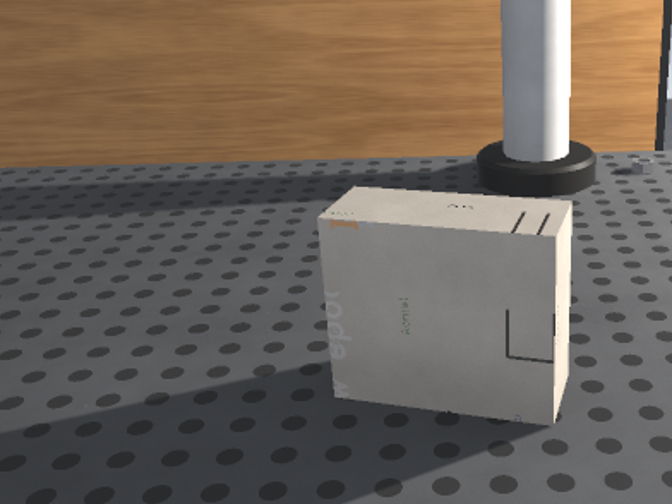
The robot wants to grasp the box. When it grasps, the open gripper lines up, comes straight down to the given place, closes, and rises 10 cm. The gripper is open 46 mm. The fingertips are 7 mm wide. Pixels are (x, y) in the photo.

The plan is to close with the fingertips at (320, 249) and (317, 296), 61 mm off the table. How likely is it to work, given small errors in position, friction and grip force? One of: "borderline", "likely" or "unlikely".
unlikely
